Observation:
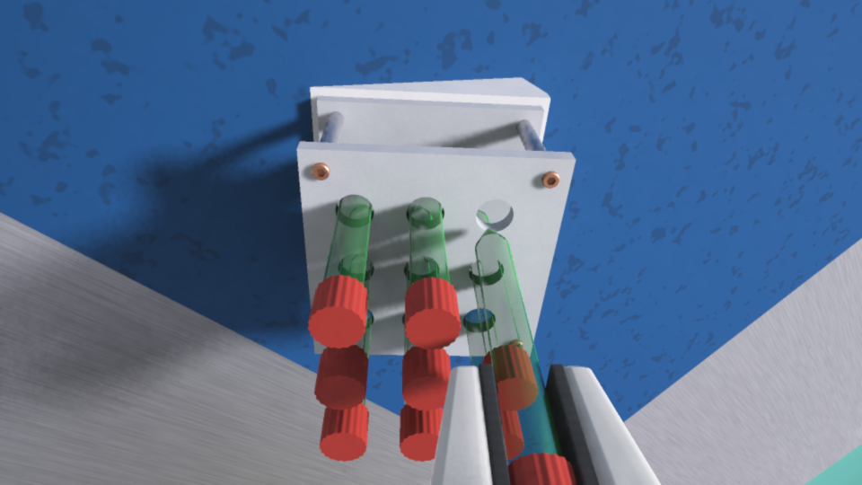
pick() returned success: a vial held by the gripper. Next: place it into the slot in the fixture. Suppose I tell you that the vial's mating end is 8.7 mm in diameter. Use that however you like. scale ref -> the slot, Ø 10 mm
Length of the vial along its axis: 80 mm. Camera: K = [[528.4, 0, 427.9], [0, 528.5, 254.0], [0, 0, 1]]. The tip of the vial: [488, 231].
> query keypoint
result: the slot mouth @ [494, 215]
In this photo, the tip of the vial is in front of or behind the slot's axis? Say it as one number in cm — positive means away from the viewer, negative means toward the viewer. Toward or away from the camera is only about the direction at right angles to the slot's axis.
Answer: 0.24
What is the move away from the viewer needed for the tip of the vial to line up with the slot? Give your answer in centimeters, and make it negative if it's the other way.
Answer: -0.24
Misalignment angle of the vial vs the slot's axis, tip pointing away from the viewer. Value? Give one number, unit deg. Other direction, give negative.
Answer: 1
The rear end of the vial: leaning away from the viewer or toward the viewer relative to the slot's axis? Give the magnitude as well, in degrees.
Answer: toward, 1 deg
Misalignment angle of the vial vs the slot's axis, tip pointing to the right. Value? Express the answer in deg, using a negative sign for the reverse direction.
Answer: 1
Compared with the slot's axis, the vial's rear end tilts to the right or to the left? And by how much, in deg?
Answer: left, 1 deg
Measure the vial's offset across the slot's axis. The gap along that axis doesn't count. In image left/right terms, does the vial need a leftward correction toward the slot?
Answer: No
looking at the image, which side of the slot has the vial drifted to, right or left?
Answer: left
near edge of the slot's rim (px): [490, 200]
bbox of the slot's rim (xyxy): [476, 199, 513, 231]
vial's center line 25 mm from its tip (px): [500, 290]
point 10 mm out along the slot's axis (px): [500, 236]
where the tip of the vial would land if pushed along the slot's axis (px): [487, 225]
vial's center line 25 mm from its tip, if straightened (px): [503, 291]
